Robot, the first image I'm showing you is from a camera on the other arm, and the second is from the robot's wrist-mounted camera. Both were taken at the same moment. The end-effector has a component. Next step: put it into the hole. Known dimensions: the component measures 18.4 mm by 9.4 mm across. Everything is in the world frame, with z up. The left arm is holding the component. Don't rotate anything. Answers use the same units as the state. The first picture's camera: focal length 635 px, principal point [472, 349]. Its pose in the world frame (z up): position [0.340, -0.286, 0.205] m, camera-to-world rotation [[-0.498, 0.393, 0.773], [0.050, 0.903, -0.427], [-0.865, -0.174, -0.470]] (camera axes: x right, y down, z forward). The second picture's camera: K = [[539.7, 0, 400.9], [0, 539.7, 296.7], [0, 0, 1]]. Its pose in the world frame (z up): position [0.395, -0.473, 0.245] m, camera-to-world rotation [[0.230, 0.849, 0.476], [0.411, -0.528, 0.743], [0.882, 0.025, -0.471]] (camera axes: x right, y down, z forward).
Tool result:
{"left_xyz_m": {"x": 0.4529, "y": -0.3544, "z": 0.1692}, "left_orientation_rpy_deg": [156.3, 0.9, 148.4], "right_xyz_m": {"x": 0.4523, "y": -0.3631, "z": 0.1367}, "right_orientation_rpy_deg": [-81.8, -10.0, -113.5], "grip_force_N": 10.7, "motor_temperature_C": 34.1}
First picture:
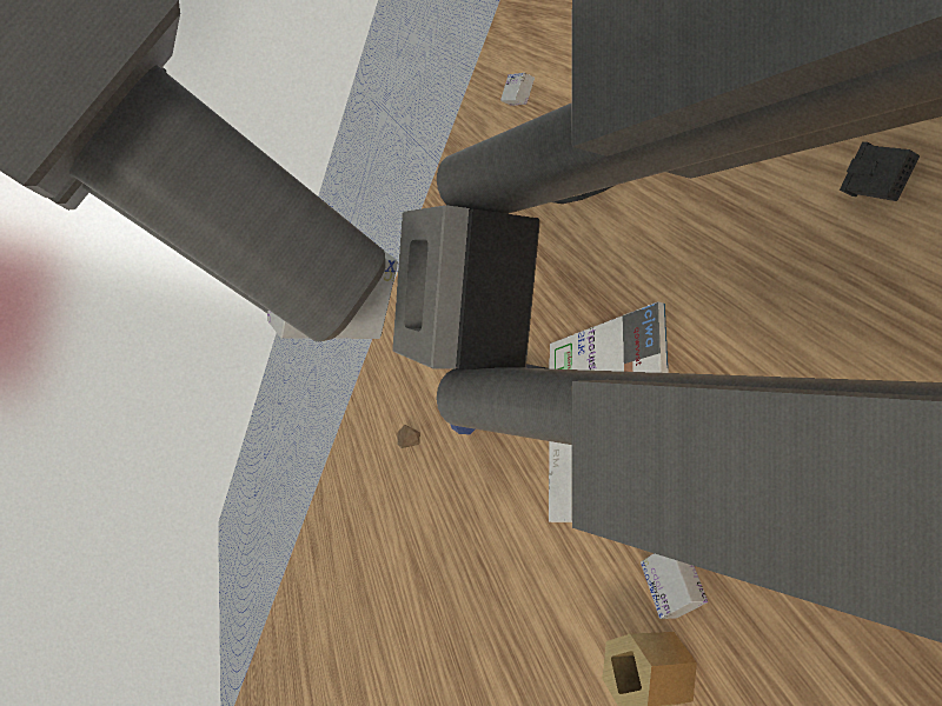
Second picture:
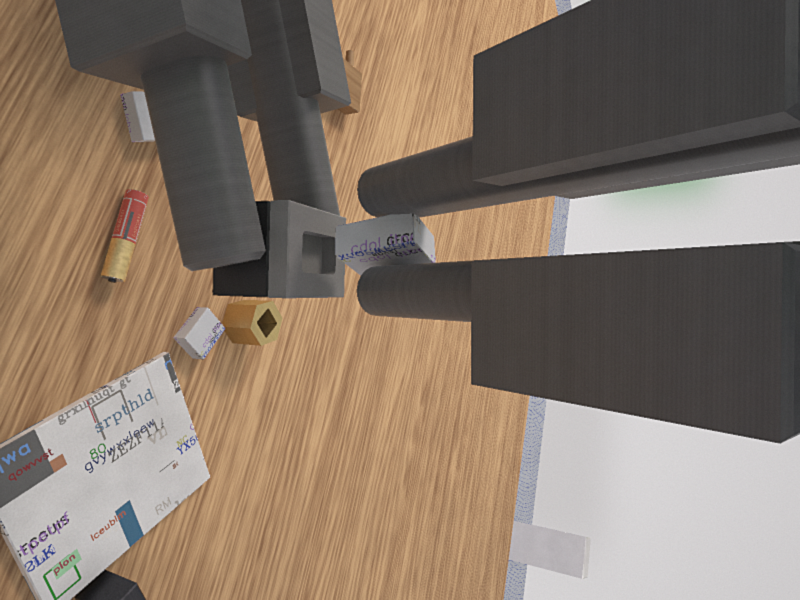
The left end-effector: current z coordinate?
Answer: 0.1692 m

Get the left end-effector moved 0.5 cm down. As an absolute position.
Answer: {"x": 0.4529, "y": -0.3544, "z": 0.1642}
